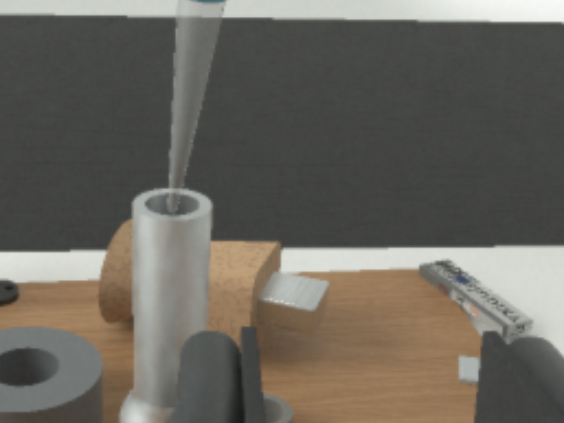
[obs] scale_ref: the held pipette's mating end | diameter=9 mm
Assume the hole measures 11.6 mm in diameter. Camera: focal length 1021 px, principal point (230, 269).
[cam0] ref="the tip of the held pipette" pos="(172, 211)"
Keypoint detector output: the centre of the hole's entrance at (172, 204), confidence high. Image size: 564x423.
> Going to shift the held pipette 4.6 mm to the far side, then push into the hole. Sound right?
No. Swing the held pipette's tail end 6° left and 4° to the far side, pivoting on its tip. Then make that move, and slide it straight in.
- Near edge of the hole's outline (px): (172, 215)
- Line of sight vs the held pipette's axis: 62°
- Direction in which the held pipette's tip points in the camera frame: [-0.15, 0.85, 0.51]
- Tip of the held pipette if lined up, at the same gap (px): (172, 202)
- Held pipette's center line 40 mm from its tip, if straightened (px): (175, 17)
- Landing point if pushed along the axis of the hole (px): (172, 213)
